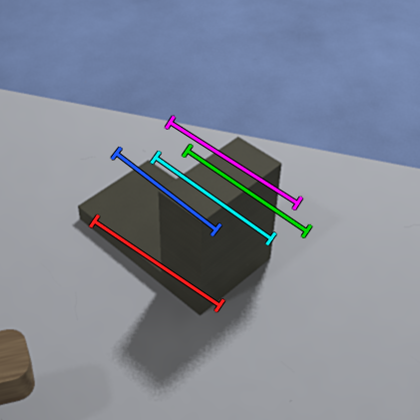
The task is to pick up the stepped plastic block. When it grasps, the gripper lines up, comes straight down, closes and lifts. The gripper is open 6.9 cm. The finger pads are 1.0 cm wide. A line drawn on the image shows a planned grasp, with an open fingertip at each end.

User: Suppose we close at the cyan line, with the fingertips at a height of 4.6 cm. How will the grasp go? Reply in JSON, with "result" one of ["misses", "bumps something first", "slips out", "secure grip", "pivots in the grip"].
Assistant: {"result": "secure grip"}
